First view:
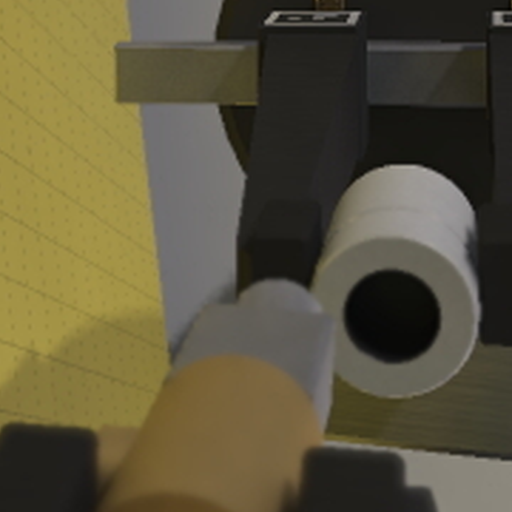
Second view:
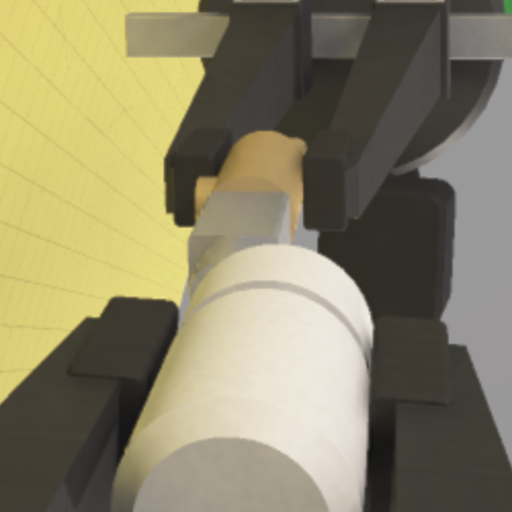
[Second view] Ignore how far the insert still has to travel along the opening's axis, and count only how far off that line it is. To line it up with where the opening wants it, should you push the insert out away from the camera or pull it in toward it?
Pull in
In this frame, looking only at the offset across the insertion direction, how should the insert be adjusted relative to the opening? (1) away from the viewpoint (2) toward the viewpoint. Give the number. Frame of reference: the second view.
2
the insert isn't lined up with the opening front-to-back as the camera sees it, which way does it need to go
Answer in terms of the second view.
forward, toward the camera
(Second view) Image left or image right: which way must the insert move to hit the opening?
Image right
